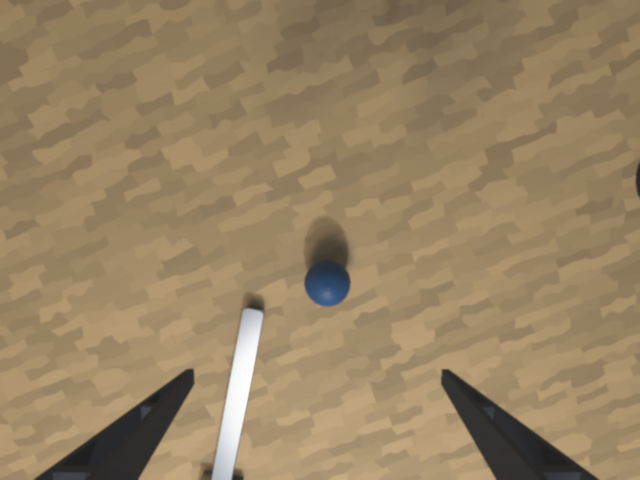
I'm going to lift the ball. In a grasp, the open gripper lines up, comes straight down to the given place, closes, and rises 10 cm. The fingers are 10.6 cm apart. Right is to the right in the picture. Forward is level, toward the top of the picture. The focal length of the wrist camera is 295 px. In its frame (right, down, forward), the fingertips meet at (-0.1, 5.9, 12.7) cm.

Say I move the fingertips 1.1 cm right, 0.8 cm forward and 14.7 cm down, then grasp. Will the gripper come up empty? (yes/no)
no
